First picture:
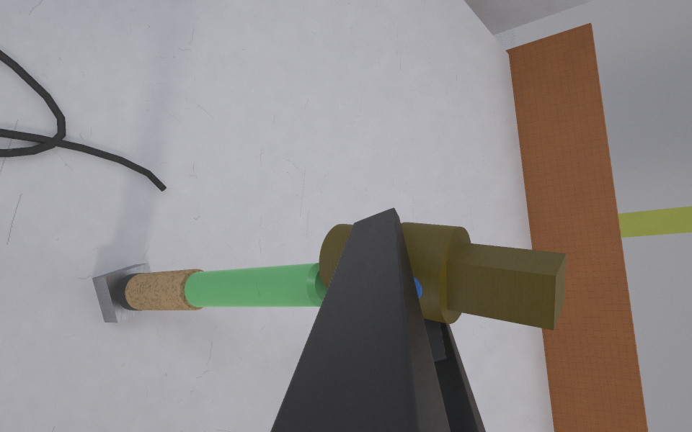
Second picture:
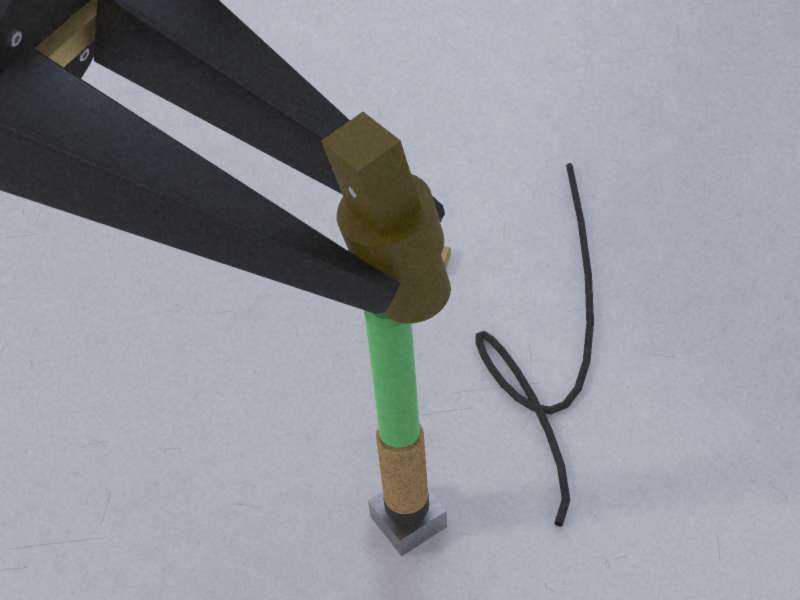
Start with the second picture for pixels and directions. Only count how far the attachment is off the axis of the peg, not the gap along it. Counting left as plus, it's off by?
-9.2 mm

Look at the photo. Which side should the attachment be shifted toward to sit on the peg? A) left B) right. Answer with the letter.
A

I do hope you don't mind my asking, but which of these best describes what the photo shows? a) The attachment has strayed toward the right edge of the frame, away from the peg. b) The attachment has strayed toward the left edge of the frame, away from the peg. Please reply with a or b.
a

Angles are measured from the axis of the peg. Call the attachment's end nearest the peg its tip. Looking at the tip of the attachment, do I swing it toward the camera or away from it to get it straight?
Toward

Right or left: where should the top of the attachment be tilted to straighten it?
right

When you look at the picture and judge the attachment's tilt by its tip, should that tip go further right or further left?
The tip should go further left.
